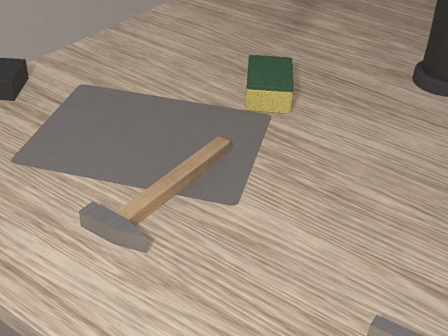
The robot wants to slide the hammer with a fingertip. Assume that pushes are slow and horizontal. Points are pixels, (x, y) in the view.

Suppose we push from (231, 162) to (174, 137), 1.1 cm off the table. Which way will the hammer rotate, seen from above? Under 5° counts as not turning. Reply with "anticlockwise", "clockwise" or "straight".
anticlockwise
